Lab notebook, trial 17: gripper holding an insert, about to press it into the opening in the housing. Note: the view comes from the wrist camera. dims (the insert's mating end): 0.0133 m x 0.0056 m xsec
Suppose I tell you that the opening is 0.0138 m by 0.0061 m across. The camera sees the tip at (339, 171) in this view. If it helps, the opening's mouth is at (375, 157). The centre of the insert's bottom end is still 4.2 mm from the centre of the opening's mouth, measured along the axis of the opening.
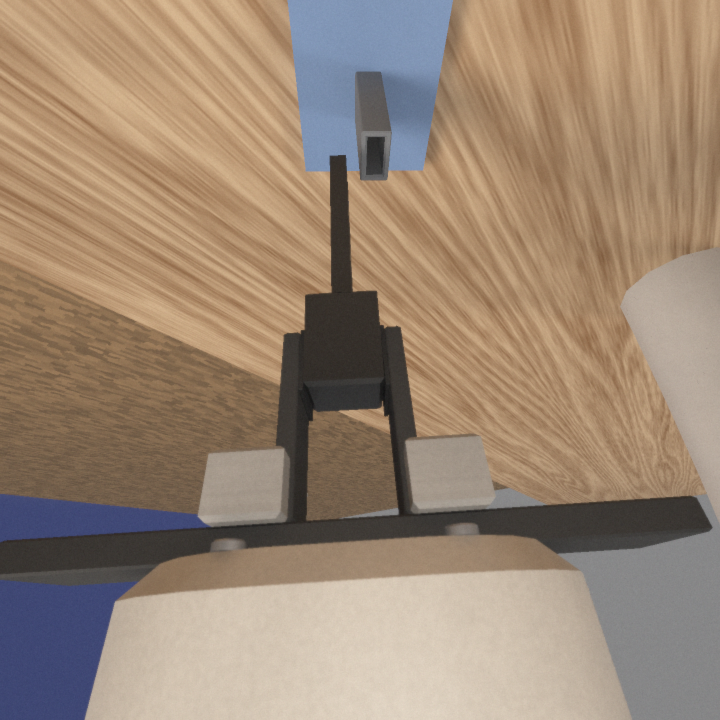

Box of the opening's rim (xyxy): [366, 138, 385, 175]
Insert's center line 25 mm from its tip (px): (340, 221)
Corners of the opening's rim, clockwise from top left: (367, 138), (385, 138), (382, 175), (366, 175)
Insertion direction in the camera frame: [-0.05, -0.86, 0.51]
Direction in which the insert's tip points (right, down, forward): [-0.05, -0.88, 0.47]
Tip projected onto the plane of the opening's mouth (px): (338, 164)
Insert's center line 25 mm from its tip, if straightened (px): (341, 218)

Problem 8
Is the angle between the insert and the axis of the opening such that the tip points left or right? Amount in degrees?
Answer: Right, 0.7°

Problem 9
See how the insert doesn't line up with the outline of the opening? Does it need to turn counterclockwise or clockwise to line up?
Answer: clockwise

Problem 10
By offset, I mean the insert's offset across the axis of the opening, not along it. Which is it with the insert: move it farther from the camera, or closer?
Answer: Move it closer to the camera, 1 mm.

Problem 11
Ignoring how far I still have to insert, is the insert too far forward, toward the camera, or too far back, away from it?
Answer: It's too far back.

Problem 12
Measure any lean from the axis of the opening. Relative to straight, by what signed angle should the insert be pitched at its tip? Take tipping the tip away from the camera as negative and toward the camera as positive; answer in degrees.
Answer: -3.0°

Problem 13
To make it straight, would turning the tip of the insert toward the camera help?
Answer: No
